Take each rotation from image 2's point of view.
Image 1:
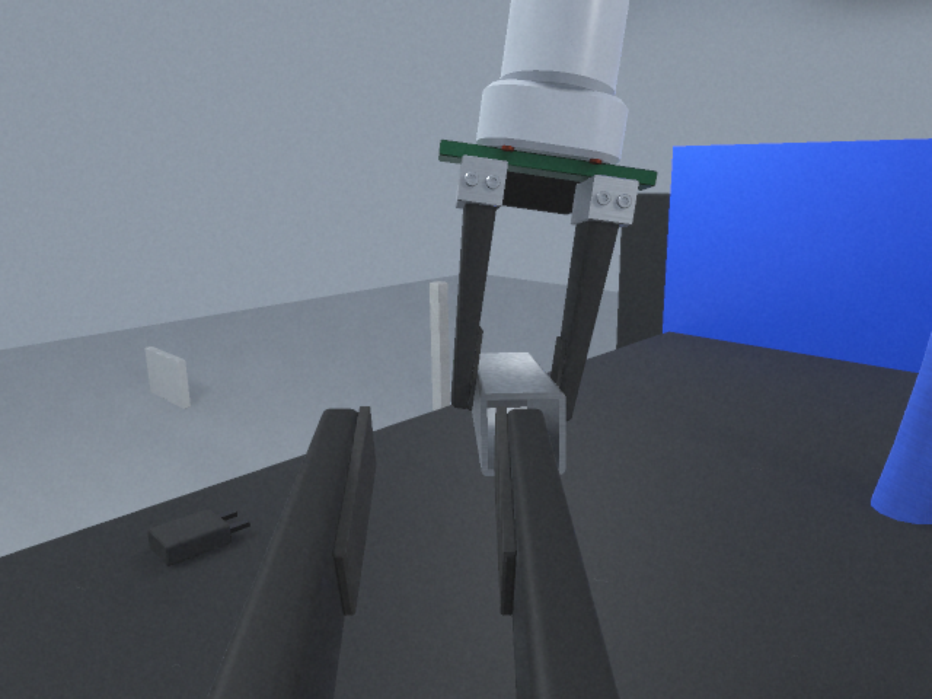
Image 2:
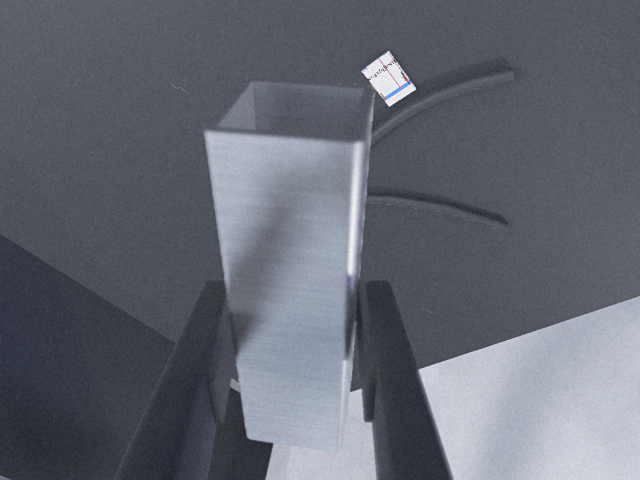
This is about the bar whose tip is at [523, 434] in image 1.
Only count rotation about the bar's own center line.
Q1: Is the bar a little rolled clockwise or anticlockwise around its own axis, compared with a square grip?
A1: Clockwise

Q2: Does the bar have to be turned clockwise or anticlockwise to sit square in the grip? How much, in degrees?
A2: Anticlockwise, 9 deg
